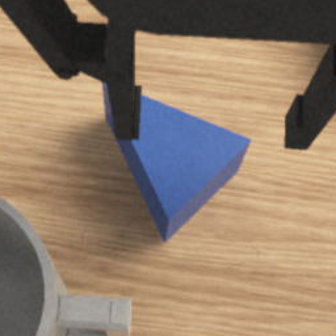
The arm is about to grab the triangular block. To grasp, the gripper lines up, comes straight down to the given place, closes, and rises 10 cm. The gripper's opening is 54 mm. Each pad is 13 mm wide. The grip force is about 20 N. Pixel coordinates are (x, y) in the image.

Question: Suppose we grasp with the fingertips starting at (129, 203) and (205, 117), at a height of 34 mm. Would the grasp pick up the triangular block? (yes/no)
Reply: yes
